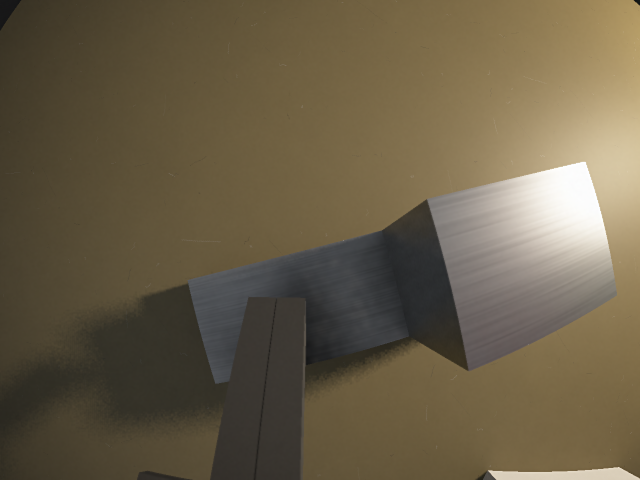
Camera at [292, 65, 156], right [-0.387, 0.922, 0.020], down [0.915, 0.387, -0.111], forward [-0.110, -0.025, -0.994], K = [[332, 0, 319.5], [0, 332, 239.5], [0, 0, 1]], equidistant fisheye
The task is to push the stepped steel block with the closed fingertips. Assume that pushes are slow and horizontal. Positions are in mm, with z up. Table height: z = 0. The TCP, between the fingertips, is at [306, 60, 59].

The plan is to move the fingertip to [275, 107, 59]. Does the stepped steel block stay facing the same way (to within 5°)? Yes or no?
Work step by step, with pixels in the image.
The push goes from [278, 313] to [458, 276].
In the image, it goes mostly right.
The center of mass is at [440, 273]. Projected to the push's height, it's at [472, 272].
The push's line passes through the center of mass.
Pushing right, through the center of mass, slides it with almost no turn.
Answer: Yes

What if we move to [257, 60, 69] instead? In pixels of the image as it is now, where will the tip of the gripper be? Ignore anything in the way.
[345, 154]

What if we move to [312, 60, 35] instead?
[279, 322]

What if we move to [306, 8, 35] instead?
[165, 250]

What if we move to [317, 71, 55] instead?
[298, 358]

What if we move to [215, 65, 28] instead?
[381, 110]

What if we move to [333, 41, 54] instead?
[193, 362]
